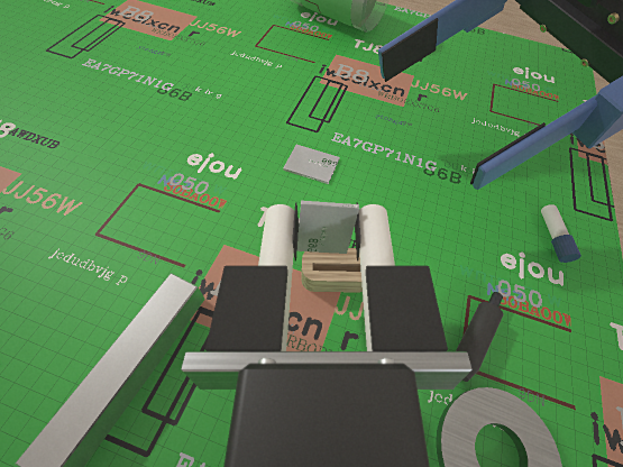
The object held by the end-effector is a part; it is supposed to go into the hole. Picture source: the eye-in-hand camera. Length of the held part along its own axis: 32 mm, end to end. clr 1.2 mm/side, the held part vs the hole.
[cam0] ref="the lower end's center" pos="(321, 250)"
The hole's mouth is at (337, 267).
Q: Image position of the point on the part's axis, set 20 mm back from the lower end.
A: (326, 223)

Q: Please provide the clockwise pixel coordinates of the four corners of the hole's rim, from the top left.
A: (312, 262), (362, 264), (363, 271), (312, 270)

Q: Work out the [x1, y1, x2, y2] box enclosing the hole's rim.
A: [312, 262, 363, 271]

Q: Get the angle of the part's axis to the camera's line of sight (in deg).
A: 37.3

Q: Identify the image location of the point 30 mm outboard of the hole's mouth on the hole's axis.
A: (345, 237)

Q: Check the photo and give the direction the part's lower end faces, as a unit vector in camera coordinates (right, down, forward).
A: [-0.12, 0.65, 0.75]

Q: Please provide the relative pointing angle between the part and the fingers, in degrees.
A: 90.9

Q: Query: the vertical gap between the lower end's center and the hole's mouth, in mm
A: 16.7

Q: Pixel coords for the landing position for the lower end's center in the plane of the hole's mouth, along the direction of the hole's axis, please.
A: (319, 266)

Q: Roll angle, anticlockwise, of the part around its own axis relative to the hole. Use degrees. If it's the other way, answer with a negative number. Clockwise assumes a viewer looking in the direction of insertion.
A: -0.5

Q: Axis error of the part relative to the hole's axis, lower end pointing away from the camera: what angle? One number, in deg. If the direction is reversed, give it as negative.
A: -8.7

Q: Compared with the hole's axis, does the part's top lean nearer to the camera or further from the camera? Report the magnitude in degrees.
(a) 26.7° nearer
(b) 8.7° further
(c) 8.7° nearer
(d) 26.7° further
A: b

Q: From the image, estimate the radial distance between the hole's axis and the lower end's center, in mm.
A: 9.5
